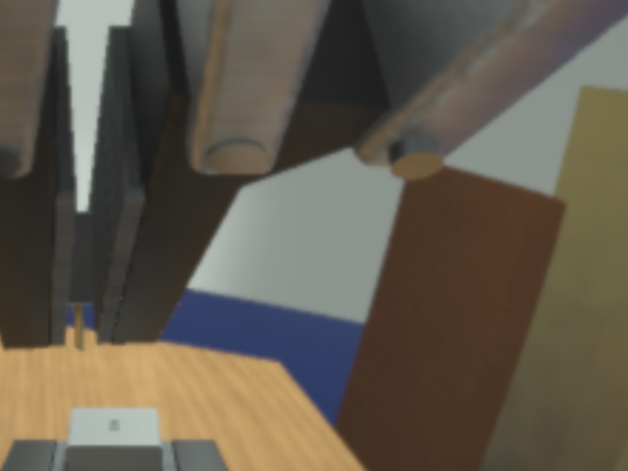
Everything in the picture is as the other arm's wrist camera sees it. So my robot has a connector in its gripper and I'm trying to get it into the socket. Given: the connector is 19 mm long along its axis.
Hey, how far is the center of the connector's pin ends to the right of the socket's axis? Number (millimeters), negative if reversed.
-4.8
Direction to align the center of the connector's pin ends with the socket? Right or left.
right
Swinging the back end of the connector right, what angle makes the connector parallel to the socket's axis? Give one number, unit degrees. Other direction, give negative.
1
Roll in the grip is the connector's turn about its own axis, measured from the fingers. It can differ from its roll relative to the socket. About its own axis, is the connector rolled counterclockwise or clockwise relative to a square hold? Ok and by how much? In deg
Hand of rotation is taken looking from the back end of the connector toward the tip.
Can't tell exactly from this view: probably between 5° clockwise and 51° counterclockwise. A closer look or another angle would help.
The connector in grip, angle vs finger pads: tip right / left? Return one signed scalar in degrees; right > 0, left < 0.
0
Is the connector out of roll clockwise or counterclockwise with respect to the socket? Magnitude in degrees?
Hard to tell from this view: somewhere between 16° clockwise and 40° counterclockwise. I'd look again from closer, or from another side.
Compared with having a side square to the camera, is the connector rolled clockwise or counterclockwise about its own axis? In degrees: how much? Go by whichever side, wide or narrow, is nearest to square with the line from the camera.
Unclear from this view: somewhere between 32° clockwise and 24° counterclockwise. I'd look again from closer, or from another side.
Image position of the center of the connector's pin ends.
[79, 348]
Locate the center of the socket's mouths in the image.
[114, 425]
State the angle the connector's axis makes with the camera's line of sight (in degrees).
78
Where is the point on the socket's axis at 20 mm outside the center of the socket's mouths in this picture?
[114, 287]
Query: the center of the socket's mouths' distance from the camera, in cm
11.8 cm
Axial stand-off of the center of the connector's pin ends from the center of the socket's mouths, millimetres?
11.3 mm
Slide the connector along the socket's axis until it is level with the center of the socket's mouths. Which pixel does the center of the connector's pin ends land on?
[80, 425]
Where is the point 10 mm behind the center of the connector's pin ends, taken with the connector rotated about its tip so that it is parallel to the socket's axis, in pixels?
[78, 278]
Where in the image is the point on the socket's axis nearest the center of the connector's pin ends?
[114, 348]
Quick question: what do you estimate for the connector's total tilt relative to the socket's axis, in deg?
3
